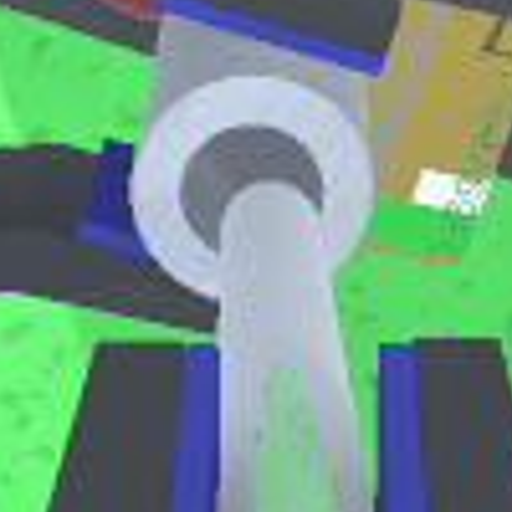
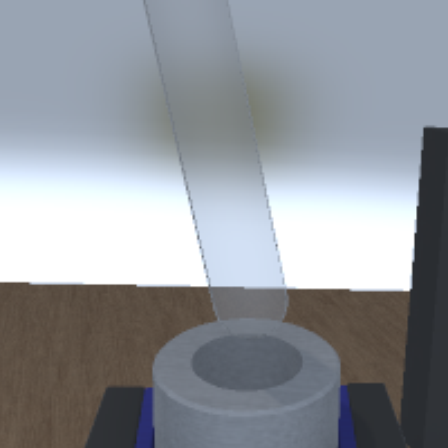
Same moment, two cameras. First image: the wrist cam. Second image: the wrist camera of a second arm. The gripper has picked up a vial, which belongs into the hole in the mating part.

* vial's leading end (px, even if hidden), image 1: (269, 221)
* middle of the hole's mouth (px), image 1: (252, 192)
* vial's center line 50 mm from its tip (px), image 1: (282, 382)
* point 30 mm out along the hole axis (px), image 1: (242, 352)
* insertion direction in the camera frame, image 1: [-0.06, -0.17, 0.98]
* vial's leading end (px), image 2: (257, 332)
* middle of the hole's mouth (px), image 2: (247, 360)
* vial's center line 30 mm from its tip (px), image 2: (201, 71)
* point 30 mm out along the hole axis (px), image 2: (249, 92)
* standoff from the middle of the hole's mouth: 2.4 mm
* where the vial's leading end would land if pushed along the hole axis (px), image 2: (257, 351)
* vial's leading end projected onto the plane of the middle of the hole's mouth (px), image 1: (269, 210)

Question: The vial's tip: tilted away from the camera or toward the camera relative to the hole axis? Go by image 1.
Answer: away

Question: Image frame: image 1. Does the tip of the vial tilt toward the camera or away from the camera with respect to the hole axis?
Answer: away

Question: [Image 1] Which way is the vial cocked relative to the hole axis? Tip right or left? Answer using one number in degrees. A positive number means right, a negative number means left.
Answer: -1

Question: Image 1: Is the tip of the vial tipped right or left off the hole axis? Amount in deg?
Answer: left, 1°

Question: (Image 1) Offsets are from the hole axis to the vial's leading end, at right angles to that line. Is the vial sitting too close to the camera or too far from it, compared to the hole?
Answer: Too far

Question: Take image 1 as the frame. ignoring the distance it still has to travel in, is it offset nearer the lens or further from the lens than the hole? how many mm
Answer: further from the lens, 1.5 mm
